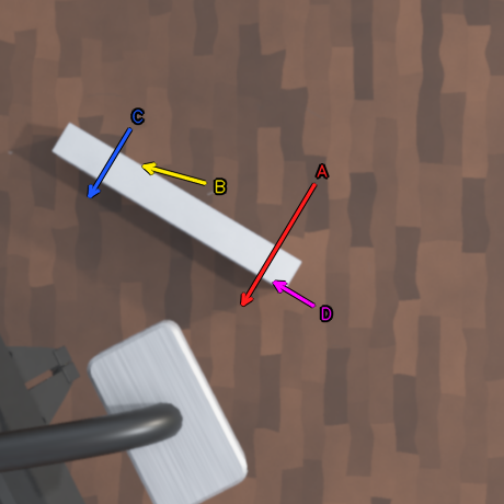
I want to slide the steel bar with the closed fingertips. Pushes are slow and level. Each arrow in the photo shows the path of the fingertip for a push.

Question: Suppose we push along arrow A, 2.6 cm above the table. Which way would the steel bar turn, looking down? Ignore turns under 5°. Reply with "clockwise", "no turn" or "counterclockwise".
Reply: clockwise
